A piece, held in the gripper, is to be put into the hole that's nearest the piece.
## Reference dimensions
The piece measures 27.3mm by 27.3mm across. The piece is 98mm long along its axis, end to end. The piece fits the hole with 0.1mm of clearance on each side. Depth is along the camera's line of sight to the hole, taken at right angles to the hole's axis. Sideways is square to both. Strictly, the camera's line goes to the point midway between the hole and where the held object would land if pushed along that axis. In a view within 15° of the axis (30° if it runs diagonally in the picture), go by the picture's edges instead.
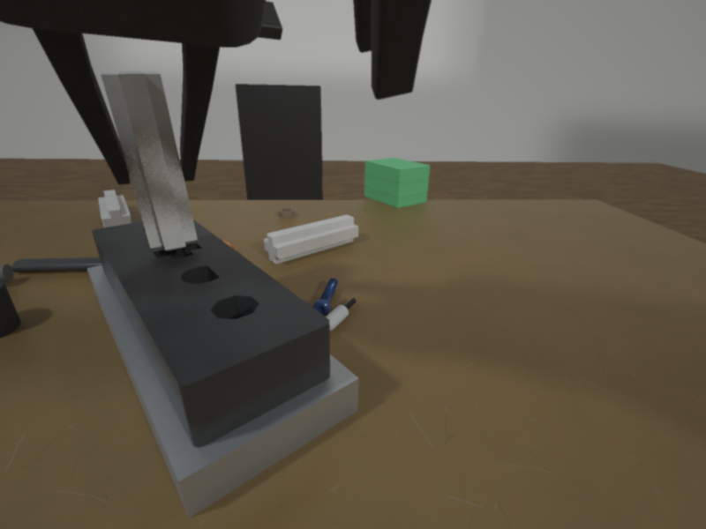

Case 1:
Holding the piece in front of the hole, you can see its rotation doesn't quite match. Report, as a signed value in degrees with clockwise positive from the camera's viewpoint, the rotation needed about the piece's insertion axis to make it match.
-12.0 degrees
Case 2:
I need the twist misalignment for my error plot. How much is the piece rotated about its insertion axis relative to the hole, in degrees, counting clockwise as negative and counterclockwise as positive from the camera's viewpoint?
-12.0°
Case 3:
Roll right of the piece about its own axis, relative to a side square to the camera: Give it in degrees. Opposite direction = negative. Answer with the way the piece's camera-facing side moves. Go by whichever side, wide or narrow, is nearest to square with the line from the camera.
-0.2
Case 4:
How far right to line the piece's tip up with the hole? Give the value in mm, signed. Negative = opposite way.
1.1
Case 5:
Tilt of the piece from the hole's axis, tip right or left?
right
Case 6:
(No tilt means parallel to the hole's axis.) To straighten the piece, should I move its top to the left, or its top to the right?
Top to the right
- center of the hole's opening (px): (177, 250)
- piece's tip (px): (174, 242)
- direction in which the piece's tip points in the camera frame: [0.02, 0.90, 0.44]
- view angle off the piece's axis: 70.2 deg
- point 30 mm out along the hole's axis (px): (168, 205)
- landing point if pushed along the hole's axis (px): (175, 250)
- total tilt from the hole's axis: 2.5 deg
